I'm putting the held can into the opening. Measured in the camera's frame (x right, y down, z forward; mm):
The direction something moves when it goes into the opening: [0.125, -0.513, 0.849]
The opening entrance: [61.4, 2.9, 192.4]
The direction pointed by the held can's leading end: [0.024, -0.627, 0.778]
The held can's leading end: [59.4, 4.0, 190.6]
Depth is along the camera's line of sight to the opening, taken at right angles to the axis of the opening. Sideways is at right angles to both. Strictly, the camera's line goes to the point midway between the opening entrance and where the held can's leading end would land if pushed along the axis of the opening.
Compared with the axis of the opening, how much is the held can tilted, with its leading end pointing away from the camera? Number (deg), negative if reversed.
-9.3
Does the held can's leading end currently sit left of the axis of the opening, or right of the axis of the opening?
Left
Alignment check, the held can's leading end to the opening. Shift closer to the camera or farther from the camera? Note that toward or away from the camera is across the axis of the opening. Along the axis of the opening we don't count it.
Farther
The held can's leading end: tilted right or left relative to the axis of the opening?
Left
